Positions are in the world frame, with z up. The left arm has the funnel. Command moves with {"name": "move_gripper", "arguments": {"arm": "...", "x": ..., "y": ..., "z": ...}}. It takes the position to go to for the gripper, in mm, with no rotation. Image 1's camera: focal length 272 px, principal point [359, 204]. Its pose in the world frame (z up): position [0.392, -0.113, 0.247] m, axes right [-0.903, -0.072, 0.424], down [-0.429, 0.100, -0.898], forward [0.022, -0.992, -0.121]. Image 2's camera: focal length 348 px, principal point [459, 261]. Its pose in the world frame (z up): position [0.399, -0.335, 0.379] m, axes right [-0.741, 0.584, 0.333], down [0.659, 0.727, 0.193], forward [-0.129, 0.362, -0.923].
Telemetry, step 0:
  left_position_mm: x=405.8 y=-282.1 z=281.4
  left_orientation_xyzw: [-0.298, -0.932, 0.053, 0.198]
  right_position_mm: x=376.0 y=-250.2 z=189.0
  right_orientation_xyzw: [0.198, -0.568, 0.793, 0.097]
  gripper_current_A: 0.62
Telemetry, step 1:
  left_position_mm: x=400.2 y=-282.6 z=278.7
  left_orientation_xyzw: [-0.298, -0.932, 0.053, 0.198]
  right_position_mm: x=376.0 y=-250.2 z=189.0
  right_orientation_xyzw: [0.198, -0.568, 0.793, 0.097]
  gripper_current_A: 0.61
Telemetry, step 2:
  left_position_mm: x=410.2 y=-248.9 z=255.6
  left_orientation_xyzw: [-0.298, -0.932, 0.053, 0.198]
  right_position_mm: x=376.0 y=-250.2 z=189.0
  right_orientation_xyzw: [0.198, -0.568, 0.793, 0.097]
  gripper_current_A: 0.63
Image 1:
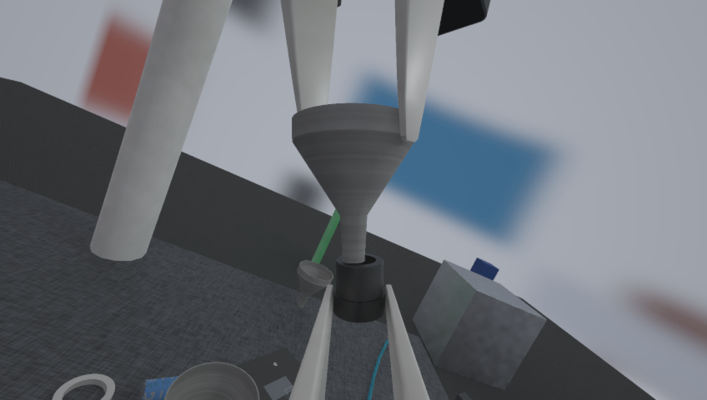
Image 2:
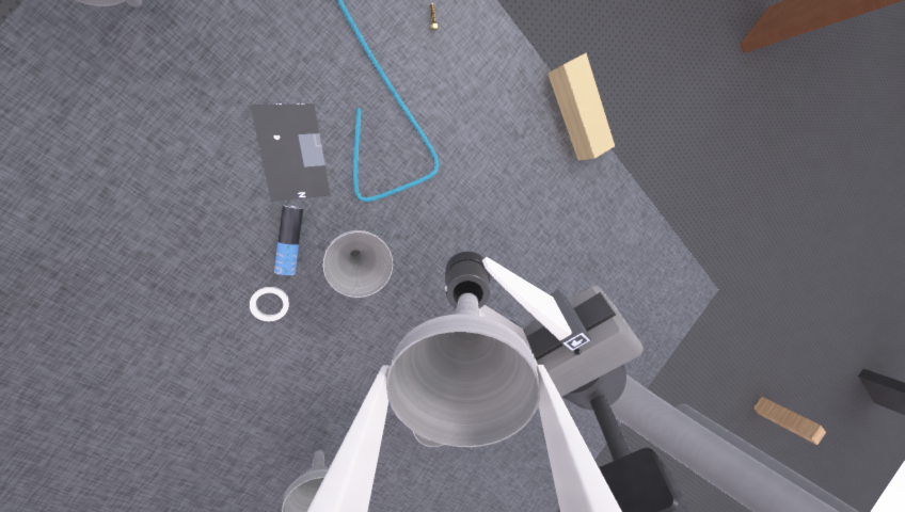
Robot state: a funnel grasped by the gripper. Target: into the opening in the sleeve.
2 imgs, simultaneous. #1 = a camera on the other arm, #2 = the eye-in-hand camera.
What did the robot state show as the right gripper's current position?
x=376.0 y=-250.2 z=189.0
